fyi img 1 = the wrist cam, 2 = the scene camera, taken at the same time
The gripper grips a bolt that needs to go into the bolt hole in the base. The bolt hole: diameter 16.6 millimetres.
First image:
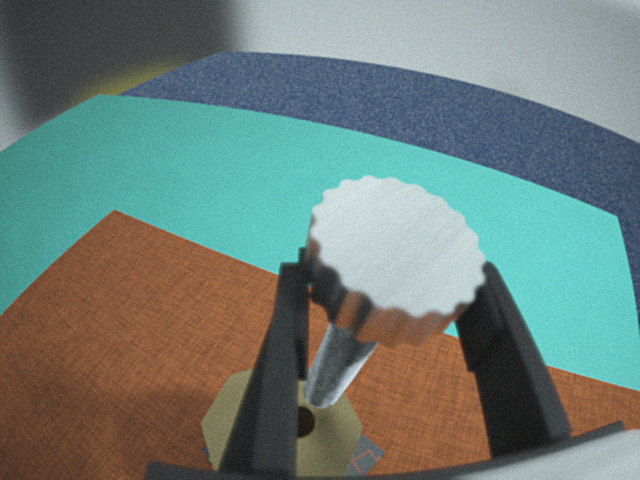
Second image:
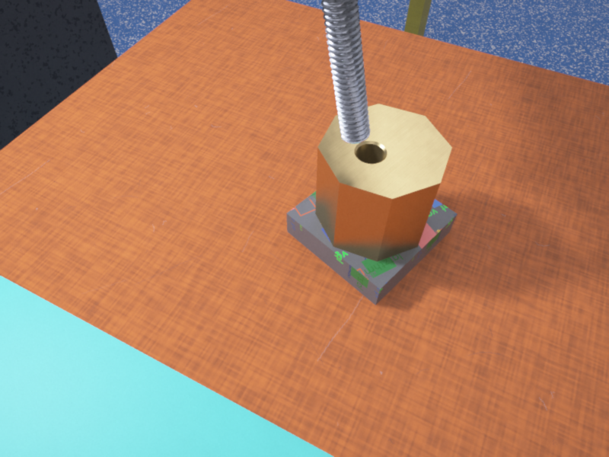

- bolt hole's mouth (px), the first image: (298, 420)
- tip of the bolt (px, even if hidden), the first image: (320, 392)
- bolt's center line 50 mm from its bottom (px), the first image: (346, 344)
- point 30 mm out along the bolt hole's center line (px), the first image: (293, 398)
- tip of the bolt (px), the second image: (355, 135)
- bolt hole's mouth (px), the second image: (370, 152)
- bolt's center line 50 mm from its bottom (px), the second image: (345, 47)
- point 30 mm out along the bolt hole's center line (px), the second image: (377, 110)
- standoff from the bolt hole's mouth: 19.2 mm
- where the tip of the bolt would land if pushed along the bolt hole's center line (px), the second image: (352, 160)
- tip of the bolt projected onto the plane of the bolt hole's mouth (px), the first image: (320, 407)
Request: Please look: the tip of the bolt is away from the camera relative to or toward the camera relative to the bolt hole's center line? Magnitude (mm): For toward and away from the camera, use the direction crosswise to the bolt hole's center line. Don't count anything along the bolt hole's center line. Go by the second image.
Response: toward, 8.8 mm
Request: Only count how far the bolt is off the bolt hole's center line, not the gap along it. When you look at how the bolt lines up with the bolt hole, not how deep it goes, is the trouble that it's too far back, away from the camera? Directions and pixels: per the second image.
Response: No
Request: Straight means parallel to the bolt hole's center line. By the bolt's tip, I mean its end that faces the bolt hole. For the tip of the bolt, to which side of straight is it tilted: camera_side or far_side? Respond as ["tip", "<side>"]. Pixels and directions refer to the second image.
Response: ["tip", "camera_side"]
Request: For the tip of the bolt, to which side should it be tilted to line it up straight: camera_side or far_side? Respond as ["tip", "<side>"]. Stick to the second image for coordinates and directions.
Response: ["tip", "far_side"]
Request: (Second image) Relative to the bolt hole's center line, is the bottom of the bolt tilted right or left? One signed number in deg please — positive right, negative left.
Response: 11
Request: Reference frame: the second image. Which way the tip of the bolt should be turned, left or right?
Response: It should be turned to the left.
